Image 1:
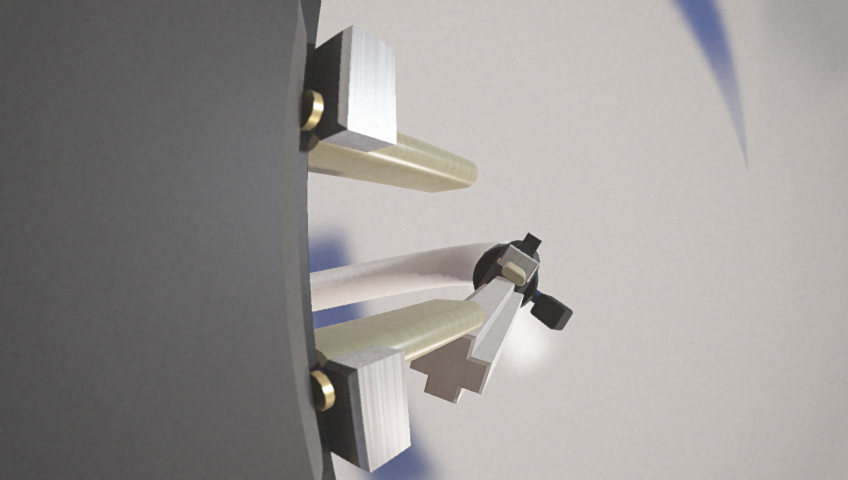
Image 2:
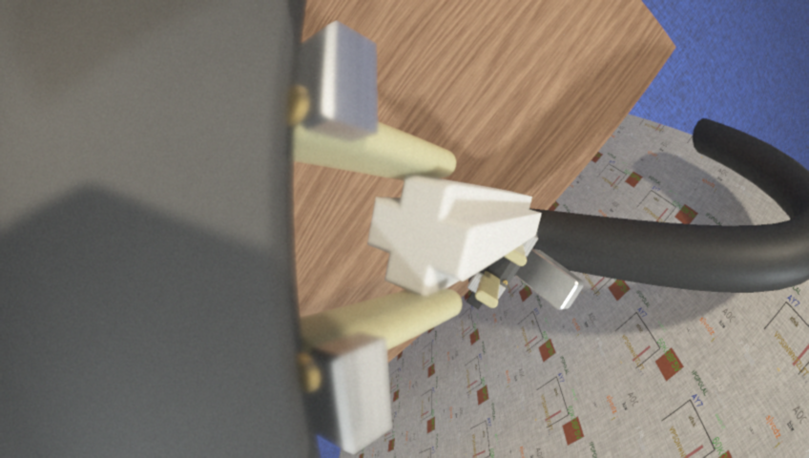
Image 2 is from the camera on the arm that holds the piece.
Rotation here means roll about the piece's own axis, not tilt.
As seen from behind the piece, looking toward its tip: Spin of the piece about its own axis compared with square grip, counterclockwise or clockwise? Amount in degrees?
clockwise, 19 degrees

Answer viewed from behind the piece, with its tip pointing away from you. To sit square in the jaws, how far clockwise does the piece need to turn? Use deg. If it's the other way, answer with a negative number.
-19

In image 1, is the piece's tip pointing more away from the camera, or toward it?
toward
